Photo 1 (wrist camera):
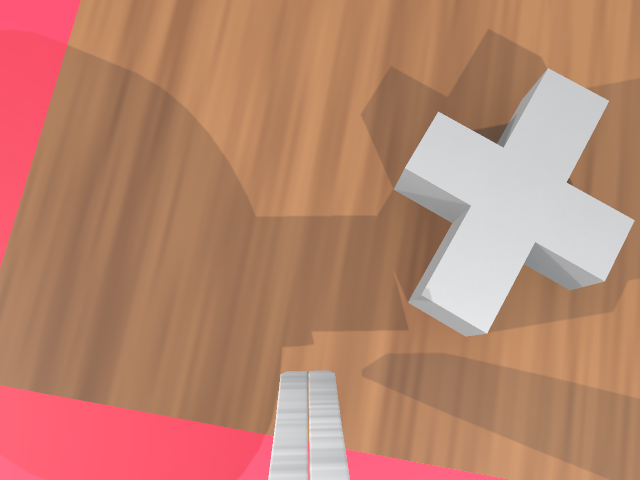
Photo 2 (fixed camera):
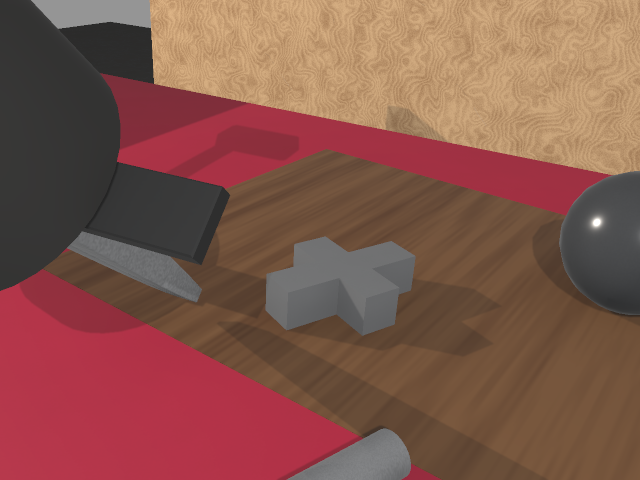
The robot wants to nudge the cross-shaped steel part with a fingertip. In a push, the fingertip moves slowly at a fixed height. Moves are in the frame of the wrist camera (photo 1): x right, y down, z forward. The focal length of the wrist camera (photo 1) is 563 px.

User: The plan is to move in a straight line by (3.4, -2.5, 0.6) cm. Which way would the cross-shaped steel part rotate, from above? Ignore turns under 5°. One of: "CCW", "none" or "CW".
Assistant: none

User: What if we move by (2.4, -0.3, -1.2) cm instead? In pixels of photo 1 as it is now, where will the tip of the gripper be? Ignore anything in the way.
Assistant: (411, 374)
